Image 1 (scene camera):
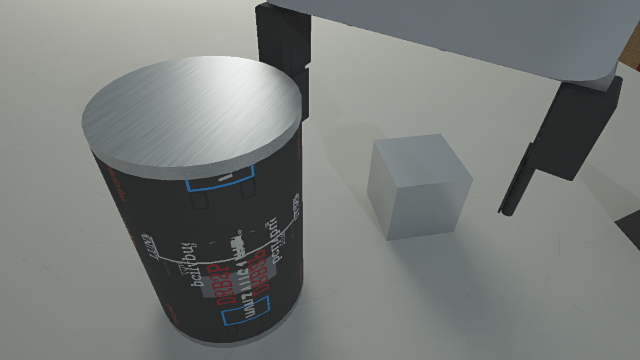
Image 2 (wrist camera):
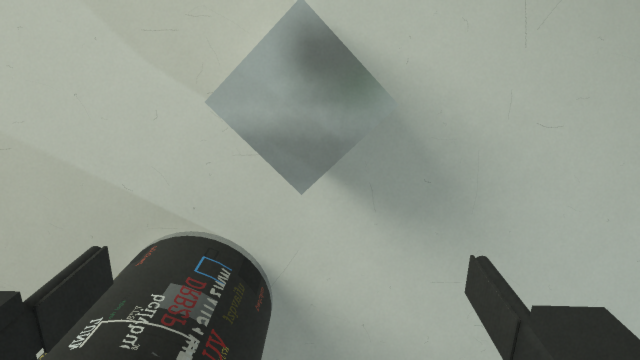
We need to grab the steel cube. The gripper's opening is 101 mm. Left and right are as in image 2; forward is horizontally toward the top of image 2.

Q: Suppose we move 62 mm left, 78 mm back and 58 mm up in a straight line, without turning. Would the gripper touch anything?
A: Yes.
